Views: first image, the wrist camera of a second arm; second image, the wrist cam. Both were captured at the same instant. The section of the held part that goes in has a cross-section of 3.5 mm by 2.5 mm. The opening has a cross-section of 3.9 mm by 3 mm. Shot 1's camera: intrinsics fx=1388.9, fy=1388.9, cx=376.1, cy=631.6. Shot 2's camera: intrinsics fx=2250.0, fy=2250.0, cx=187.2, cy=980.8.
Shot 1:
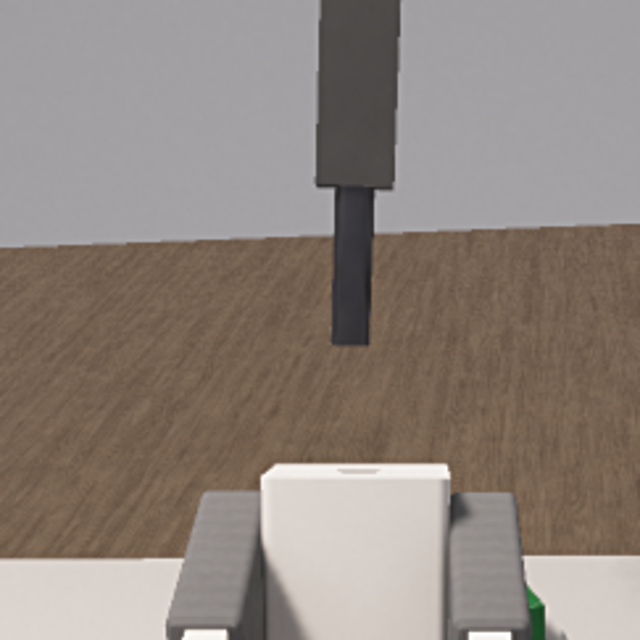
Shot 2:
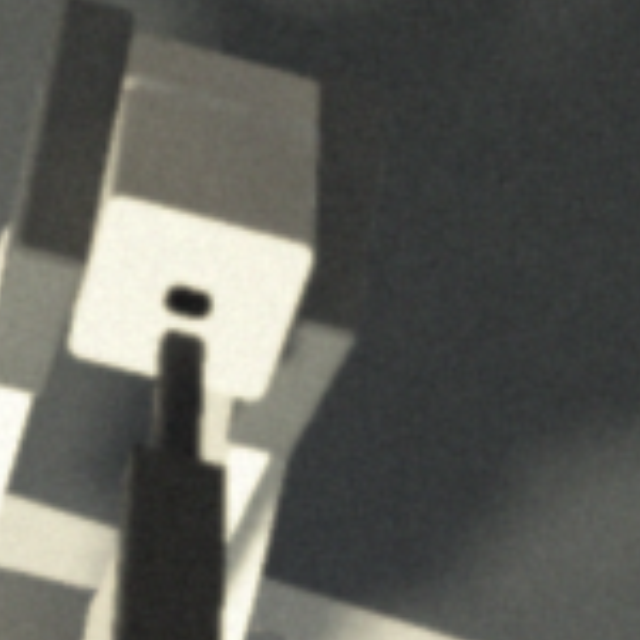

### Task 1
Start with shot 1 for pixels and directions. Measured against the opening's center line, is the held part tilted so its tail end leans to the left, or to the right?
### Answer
Right
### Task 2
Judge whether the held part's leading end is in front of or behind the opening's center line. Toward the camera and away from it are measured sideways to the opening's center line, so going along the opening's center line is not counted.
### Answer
Behind
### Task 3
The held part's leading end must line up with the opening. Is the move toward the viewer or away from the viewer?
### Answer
Toward
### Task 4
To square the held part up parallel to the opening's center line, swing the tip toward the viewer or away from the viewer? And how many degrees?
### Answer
Toward, 0.8°
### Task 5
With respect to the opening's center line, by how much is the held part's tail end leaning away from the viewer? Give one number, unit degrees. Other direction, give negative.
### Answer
-0.8
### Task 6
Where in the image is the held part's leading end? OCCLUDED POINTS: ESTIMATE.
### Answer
(350, 346)
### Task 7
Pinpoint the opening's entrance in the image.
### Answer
(358, 470)
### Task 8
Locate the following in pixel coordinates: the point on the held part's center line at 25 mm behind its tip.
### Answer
(359, 53)
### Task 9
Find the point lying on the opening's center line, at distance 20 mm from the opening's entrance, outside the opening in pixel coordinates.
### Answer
(358, 238)
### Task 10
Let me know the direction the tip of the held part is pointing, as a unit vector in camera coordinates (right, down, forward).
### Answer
[-0.04, 0.98, 0.21]
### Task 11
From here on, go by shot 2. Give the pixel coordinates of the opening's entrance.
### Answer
(188, 302)
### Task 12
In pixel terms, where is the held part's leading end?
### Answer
(181, 344)
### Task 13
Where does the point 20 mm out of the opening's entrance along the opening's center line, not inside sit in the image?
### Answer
(171, 473)
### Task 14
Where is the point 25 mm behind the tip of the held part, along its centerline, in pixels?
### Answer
(169, 586)
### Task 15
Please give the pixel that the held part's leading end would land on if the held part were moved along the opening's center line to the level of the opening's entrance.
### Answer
(190, 253)
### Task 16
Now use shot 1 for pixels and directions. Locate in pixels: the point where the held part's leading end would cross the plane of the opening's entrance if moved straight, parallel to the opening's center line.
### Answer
(350, 467)
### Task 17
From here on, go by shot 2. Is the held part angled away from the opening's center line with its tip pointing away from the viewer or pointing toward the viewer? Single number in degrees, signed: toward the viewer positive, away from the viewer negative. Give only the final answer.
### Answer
1.0
